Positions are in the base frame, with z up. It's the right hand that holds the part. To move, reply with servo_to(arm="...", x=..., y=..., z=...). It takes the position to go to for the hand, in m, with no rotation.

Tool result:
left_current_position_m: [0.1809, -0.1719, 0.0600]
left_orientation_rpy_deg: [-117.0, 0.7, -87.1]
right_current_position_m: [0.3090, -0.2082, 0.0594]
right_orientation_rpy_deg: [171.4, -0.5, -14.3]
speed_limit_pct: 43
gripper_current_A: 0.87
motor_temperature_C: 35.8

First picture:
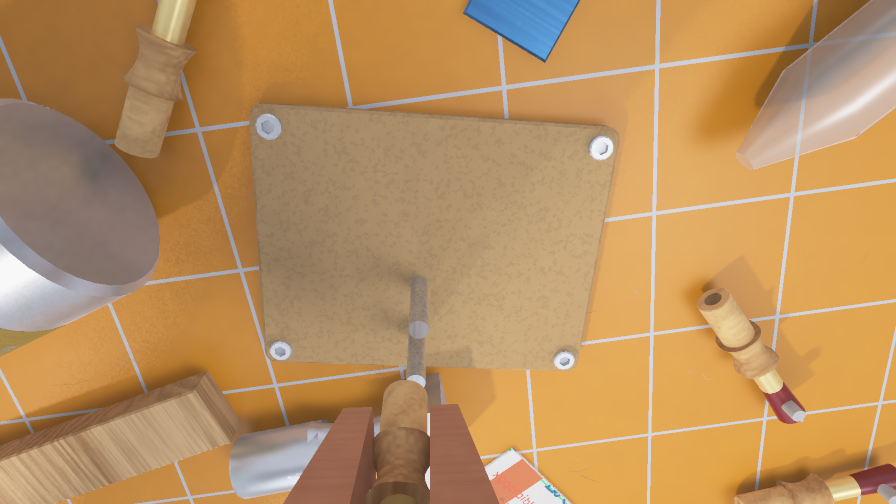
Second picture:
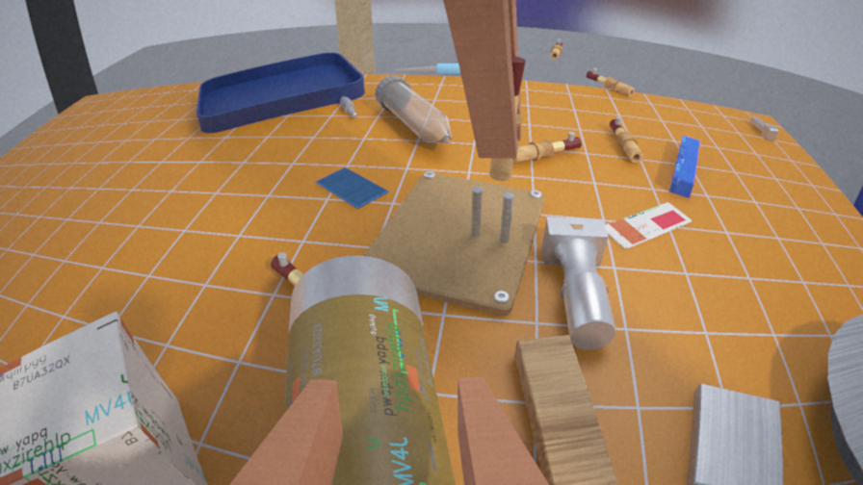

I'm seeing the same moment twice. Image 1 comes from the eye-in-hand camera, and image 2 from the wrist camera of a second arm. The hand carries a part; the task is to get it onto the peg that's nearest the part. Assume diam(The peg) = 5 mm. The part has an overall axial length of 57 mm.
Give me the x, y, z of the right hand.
[0.3090, -0.2082, 0.0594]

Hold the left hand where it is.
servo_to(arm="left", x=0.1809, y=-0.1719, z=0.0600)

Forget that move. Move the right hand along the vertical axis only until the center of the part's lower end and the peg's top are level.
servo_to(arm="right", x=0.3090, y=-0.2082, z=0.0479)
